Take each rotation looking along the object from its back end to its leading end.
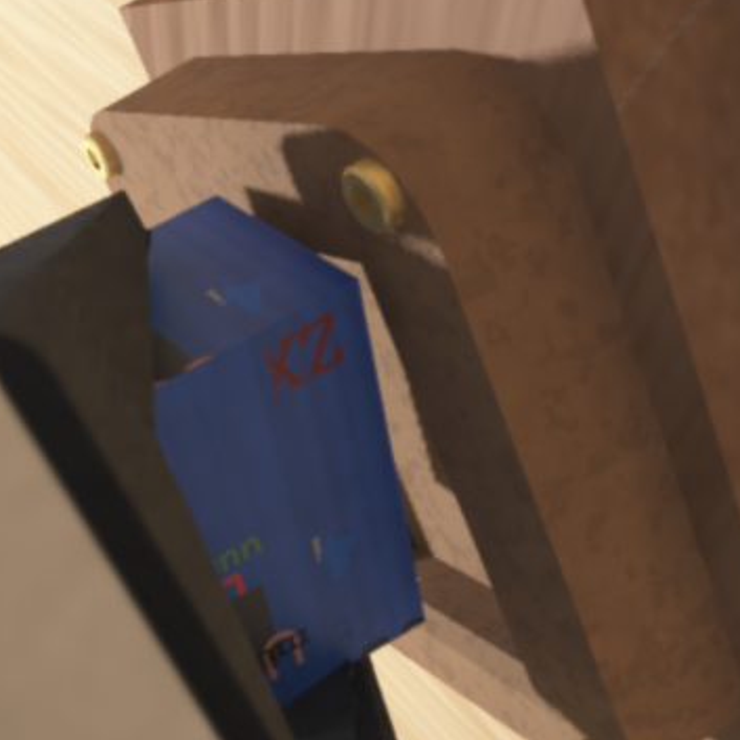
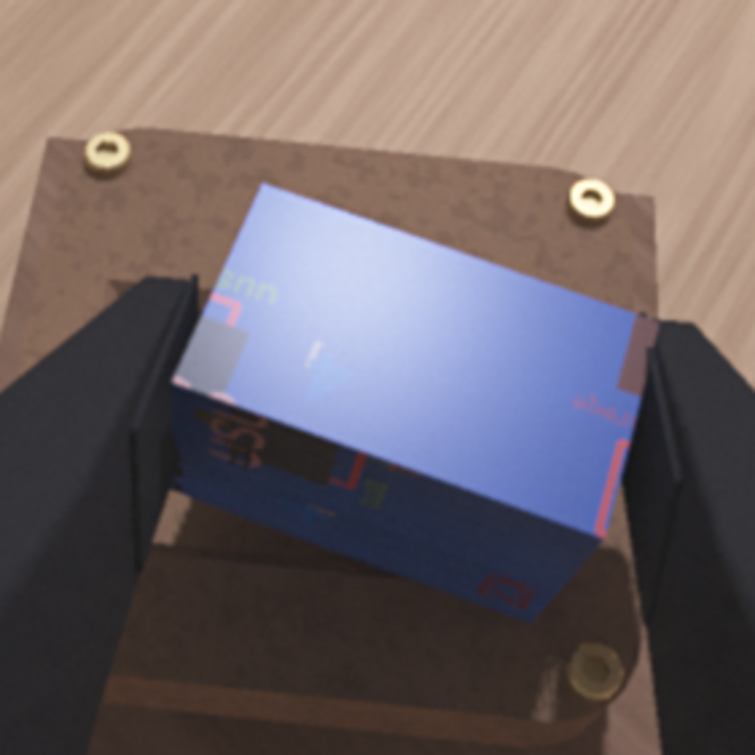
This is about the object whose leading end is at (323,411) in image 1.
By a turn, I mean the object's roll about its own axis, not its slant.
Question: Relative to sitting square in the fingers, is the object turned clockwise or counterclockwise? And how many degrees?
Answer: Clockwise, 13°
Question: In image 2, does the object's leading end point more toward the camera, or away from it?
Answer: Away
